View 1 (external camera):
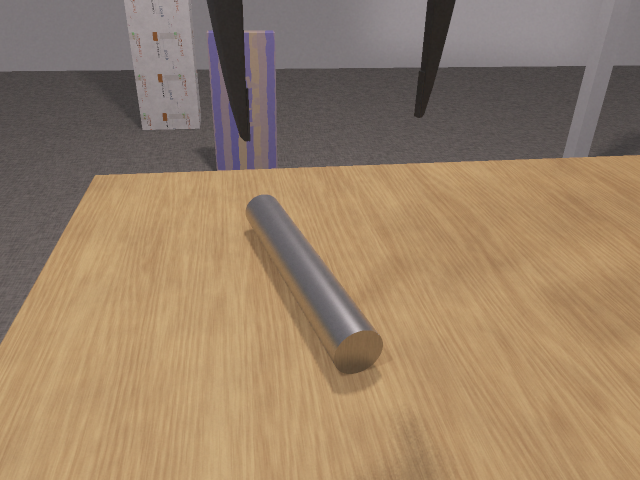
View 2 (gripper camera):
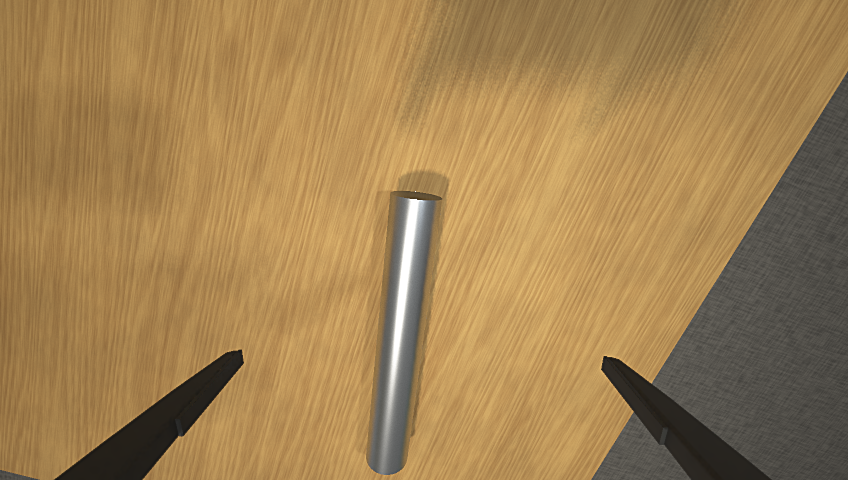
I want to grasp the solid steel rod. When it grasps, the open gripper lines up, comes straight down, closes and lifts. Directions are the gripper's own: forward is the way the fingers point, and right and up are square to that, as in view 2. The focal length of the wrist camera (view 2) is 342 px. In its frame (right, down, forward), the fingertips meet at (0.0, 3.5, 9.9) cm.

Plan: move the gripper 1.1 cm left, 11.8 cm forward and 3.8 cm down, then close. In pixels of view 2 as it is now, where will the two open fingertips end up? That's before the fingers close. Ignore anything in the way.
(326, 297) and (485, 300)

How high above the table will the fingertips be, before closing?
4.0 cm

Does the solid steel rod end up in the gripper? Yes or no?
No

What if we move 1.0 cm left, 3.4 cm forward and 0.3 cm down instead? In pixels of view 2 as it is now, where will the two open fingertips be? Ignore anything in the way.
(264, 310) and (531, 315)

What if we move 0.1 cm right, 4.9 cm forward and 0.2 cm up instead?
(303, 283) and (547, 288)

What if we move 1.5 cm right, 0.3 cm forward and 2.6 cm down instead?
(303, 421) and (630, 427)

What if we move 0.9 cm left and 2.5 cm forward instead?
(255, 314) and (543, 319)
